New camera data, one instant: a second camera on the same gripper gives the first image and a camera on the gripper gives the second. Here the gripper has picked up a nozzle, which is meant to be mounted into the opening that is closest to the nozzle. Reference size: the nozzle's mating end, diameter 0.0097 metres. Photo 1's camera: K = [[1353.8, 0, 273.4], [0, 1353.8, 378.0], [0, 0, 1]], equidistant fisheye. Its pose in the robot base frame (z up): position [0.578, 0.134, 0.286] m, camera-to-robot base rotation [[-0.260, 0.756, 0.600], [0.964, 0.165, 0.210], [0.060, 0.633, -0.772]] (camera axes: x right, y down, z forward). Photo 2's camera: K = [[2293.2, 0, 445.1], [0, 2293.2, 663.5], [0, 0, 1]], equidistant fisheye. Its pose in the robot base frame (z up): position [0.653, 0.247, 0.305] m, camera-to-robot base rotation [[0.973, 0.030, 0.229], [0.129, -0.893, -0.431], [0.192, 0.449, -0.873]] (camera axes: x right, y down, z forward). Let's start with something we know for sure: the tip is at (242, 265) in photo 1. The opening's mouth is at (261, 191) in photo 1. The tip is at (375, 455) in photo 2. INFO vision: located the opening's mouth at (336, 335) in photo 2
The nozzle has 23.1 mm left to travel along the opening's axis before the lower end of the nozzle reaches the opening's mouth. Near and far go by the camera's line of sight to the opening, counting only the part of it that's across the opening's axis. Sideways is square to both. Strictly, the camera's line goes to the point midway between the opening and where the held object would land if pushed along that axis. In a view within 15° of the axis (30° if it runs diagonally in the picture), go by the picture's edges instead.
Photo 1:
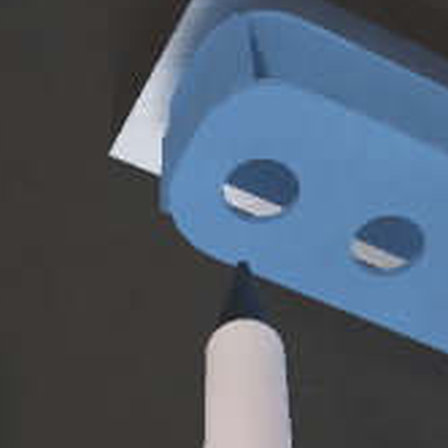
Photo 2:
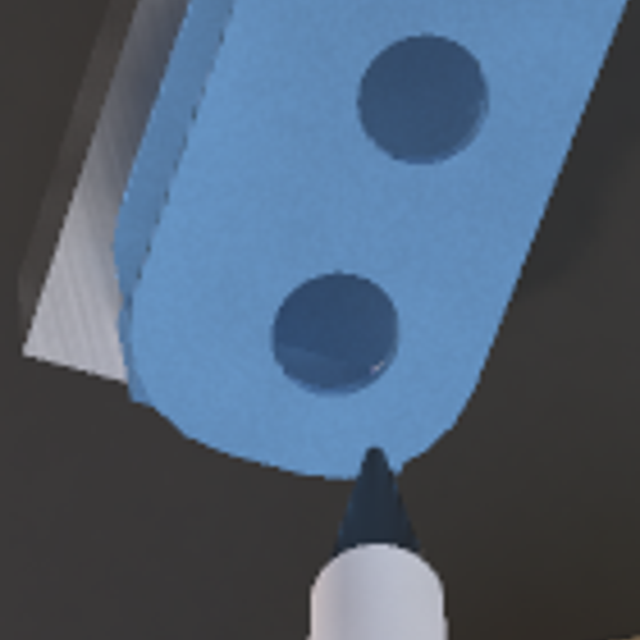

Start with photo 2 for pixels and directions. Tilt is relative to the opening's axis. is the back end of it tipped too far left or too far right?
left
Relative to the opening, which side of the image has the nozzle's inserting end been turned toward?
Right
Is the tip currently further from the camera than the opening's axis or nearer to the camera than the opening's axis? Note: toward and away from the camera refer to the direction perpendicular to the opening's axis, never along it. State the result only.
further
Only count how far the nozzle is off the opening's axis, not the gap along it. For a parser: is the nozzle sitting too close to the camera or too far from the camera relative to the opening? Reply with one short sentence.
It is too far from the camera.
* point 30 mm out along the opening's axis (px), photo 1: (271, 292)
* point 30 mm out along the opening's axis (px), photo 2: (385, 440)
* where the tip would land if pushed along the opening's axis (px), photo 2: (338, 373)
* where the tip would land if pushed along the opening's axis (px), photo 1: (237, 190)
